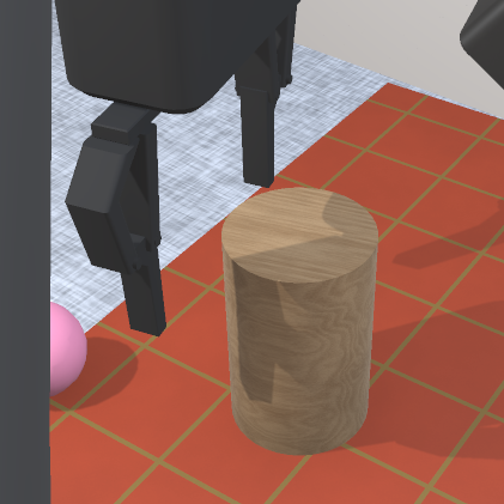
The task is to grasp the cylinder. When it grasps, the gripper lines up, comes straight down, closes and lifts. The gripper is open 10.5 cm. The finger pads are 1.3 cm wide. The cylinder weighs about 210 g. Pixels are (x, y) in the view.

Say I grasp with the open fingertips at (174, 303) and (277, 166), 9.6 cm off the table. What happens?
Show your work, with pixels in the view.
Way in: clear.
The fingers overlap it by 0.8 cm from their tips.
They meet a corner or a slope.
That's too steep for friction to hold.
Answer: It slips out as the fingers close.
